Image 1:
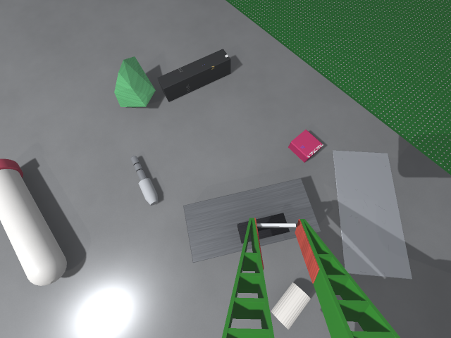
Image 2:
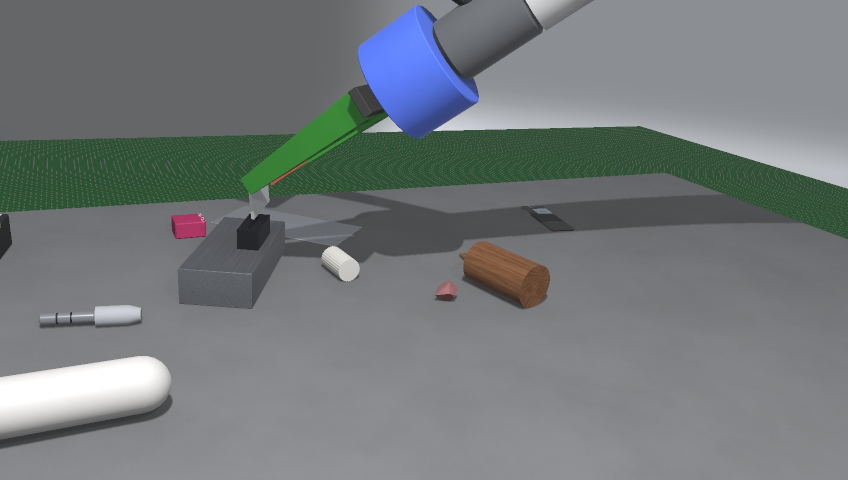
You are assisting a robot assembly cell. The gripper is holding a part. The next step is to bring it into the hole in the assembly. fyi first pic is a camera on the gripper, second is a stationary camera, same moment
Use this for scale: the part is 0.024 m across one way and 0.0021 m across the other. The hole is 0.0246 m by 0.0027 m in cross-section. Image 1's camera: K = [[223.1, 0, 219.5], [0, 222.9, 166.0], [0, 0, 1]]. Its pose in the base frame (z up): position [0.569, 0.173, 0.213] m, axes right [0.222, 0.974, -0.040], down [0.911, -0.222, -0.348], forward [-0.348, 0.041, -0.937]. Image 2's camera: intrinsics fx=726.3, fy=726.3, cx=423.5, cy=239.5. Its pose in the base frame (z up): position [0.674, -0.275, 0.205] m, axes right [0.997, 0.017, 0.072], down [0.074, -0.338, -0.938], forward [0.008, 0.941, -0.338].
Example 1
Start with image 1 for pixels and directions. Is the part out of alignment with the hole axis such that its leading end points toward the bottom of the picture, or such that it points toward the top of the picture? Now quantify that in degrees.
up, 4 degrees
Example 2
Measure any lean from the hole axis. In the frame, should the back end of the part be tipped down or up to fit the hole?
up
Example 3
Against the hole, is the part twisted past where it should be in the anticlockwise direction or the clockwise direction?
clockwise
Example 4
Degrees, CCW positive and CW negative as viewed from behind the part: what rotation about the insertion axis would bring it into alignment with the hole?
14°
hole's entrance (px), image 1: (263, 227)
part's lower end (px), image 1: (279, 226)
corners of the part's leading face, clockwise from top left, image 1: (263, 224), (296, 224), (297, 228), (263, 227)
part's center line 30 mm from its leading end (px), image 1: (275, 225)
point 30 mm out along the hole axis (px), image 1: (270, 223)
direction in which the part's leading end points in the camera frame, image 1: [0.33, 0.27, 0.91]
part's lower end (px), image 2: (260, 210)
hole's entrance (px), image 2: (254, 222)
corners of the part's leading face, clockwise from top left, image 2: (266, 201), (269, 201), (254, 219), (251, 219)
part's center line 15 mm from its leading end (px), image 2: (258, 192)
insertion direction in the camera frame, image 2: [-0.07, 0.94, 0.34]
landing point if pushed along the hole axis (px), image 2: (260, 217)
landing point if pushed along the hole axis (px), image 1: (278, 227)
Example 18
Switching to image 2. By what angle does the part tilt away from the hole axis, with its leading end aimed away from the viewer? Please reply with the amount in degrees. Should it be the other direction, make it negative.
17
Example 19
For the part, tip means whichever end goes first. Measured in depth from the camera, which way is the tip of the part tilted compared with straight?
Away from the camera
